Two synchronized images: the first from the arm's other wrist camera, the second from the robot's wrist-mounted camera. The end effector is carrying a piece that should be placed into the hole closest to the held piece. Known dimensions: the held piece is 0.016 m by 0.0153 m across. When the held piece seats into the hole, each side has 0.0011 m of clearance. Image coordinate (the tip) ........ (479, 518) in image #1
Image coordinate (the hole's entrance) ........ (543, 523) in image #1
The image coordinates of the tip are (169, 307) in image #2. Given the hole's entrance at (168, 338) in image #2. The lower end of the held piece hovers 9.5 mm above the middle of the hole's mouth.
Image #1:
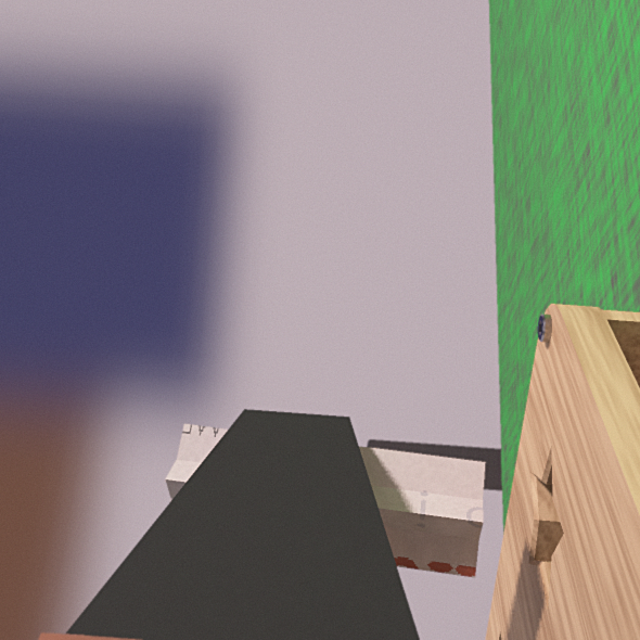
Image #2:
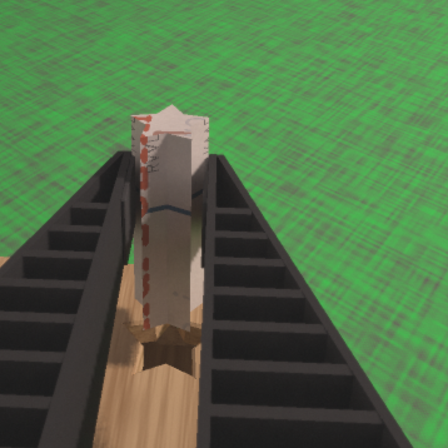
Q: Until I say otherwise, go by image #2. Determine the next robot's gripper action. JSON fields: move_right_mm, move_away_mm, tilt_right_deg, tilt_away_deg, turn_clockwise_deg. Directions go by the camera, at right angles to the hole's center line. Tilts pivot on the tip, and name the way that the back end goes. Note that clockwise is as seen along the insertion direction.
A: {"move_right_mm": -0.2, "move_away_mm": 0.0, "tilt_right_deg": 0, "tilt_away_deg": -6, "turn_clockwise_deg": 1}

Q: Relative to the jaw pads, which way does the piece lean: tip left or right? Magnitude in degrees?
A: 0°
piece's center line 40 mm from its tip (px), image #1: (213, 482)
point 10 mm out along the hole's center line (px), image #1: (475, 518)
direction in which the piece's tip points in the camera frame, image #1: [0.99, 0.10, -0.10]
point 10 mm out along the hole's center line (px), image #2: (168, 306)
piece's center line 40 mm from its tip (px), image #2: (168, 145)
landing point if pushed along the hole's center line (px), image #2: (169, 339)
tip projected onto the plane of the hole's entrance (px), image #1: (543, 522)
